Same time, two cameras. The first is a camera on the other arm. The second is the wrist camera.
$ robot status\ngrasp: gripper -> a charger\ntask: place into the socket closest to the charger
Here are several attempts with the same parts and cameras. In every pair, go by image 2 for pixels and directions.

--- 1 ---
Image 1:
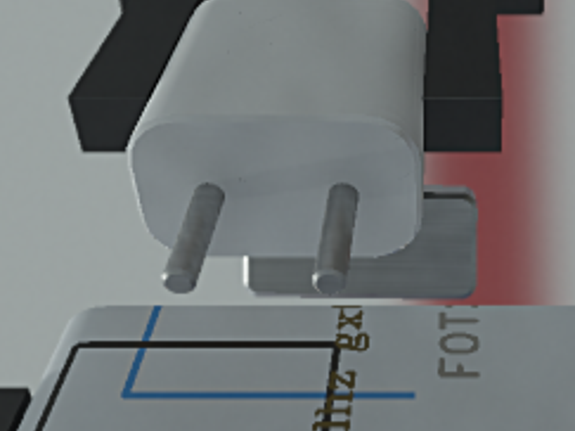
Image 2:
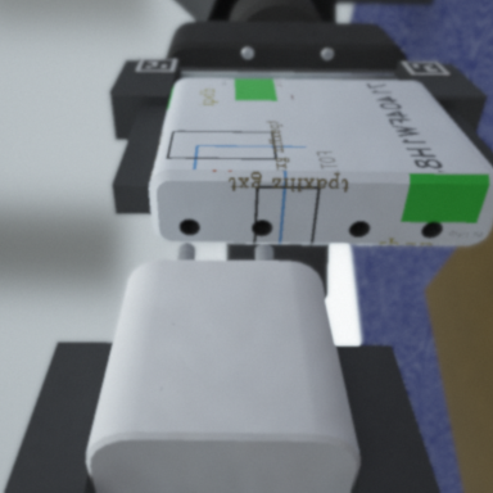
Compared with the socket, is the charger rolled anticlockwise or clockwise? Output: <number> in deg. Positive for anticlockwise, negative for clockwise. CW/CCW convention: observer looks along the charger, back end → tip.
0
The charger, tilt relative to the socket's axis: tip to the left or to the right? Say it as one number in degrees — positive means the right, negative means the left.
0
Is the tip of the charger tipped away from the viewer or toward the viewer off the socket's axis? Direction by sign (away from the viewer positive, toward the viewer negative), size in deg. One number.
0
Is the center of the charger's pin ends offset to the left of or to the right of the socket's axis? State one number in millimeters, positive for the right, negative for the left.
0.0
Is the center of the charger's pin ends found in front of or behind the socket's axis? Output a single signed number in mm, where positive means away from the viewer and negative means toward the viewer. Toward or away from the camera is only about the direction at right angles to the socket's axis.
0.0
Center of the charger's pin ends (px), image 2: (225, 248)
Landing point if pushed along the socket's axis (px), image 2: (225, 227)
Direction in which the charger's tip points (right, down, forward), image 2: [0.01, -0.54, 0.84]

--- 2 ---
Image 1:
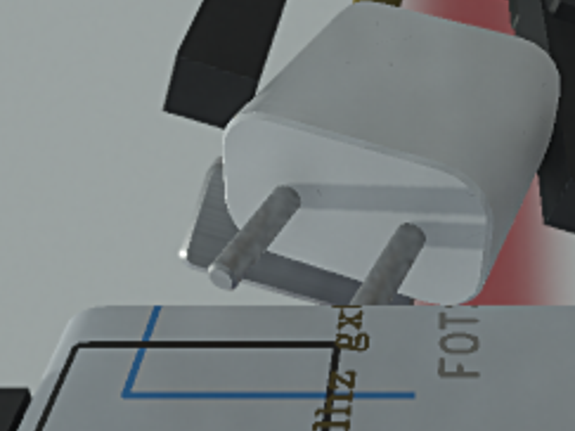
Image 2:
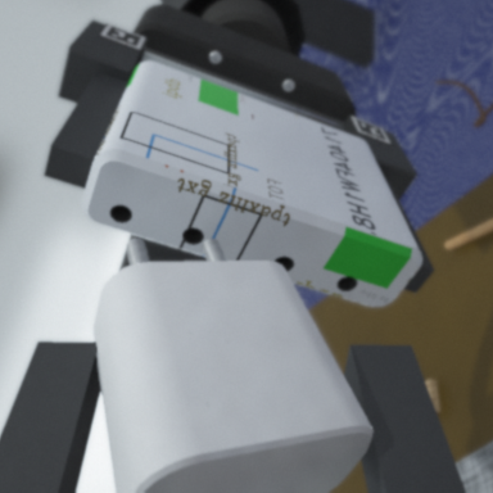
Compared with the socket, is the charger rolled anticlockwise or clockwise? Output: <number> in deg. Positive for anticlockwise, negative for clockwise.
5
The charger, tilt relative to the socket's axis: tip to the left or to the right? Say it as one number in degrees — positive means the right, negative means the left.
-19
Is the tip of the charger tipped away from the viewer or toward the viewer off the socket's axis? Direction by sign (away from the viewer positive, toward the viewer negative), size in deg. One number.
-3
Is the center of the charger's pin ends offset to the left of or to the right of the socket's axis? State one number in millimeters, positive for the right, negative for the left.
4.6
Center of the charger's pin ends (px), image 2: (173, 243)
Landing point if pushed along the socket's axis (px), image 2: (176, 226)
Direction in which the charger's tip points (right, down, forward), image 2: [-0.31, -0.60, 0.74]

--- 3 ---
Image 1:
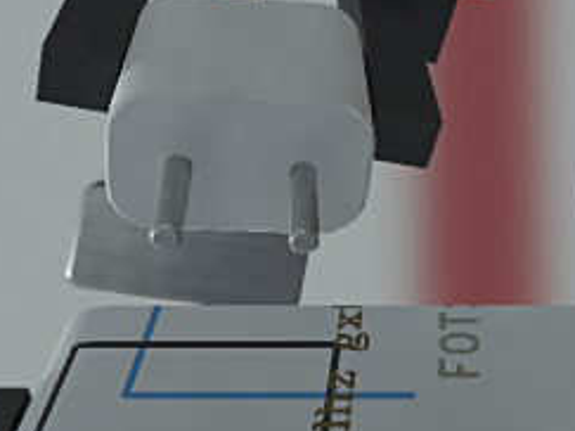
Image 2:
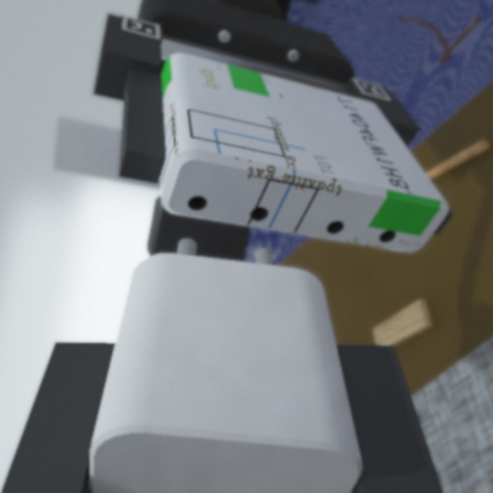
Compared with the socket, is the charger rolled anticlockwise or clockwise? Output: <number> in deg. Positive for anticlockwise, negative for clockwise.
10
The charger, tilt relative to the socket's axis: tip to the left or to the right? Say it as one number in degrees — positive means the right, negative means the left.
7
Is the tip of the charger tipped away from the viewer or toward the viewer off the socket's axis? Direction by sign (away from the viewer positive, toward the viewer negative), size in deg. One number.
7
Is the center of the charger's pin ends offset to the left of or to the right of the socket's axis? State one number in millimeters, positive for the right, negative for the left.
-2.8
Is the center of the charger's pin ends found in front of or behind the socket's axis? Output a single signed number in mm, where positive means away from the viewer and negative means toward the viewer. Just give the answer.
-6.4
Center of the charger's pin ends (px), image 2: (225, 248)
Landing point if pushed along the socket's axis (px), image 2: (216, 193)
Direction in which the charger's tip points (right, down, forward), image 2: [0.01, -0.54, 0.84]
